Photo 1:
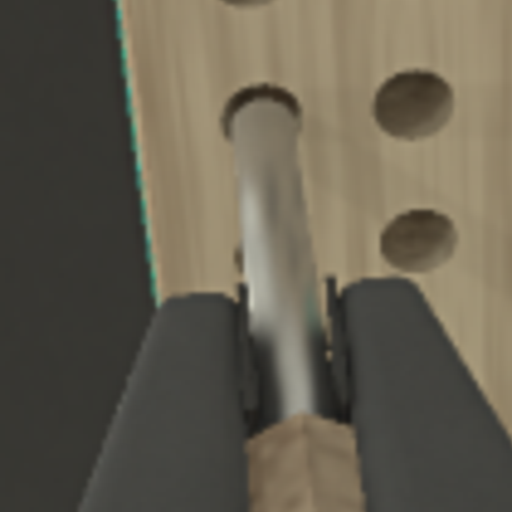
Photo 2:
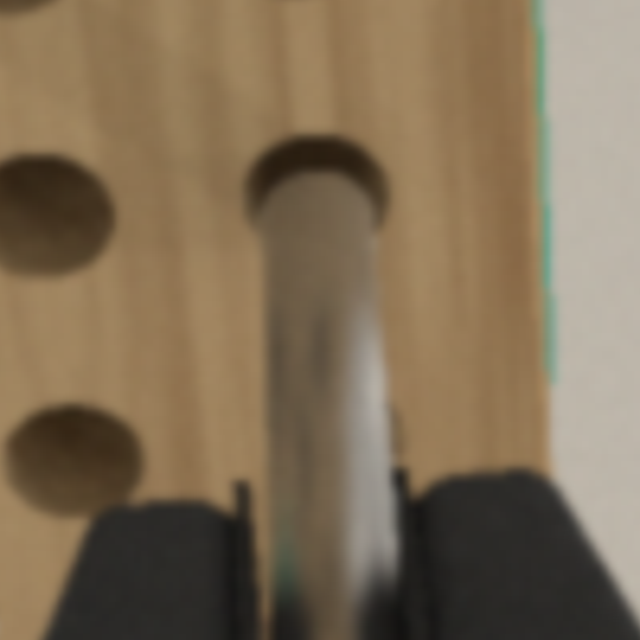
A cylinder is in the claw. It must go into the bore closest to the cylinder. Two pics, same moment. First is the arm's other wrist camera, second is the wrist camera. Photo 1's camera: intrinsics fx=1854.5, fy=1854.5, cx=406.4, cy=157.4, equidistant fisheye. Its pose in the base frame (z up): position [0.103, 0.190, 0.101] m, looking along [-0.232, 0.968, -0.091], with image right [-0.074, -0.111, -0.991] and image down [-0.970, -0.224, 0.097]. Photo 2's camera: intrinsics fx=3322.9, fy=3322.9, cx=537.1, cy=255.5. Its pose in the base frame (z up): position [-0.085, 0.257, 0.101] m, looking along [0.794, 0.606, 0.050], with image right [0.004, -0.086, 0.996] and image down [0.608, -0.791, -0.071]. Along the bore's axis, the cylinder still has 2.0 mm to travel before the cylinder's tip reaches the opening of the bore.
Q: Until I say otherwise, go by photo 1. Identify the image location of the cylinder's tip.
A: (262, 127)
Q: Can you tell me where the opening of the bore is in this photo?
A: (262, 119)
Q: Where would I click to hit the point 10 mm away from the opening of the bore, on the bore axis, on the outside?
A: (268, 173)
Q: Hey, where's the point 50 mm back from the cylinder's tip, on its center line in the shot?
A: (304, 458)
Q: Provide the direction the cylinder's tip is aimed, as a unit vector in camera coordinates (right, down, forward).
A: [-0.13, -0.54, 0.83]
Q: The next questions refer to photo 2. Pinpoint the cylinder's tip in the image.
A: (317, 221)
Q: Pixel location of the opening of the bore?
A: (315, 197)
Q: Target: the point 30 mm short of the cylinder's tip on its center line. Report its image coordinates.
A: (332, 542)
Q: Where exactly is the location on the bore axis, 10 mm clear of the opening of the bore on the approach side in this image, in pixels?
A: (320, 293)
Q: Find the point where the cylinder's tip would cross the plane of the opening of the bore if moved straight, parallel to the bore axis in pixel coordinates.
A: (316, 202)
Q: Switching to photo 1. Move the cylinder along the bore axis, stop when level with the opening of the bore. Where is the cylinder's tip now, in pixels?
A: (261, 117)
